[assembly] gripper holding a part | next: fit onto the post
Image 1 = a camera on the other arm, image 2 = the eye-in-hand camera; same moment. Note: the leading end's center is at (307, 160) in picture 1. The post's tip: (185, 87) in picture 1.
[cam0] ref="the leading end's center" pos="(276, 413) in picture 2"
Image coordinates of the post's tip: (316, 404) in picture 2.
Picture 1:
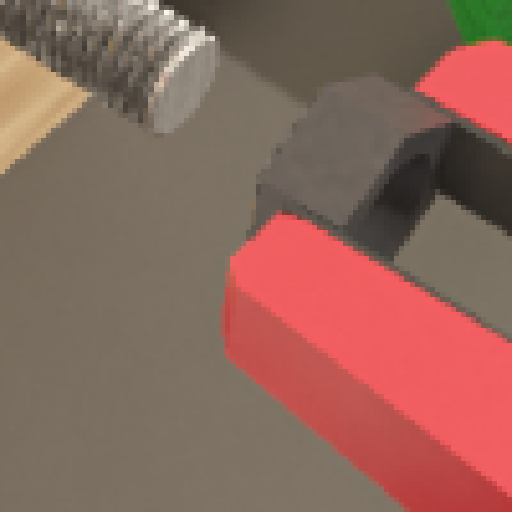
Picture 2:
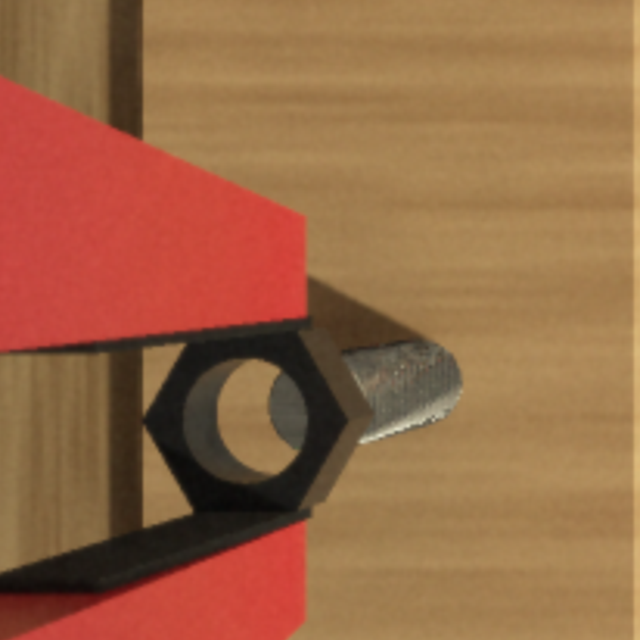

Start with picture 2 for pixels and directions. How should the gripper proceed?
It's lined up and straight, so push it straight on.
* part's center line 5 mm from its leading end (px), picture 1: (368, 198)
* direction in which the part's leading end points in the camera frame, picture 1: [-0.77, -0.50, 0.40]
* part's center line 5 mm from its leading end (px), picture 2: (253, 419)
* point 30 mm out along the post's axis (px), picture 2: (173, 436)
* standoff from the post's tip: 10.2 mm
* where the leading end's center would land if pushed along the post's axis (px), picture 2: (319, 404)
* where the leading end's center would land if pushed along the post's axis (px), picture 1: (185, 85)
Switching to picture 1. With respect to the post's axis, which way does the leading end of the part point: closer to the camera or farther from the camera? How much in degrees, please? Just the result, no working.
0°
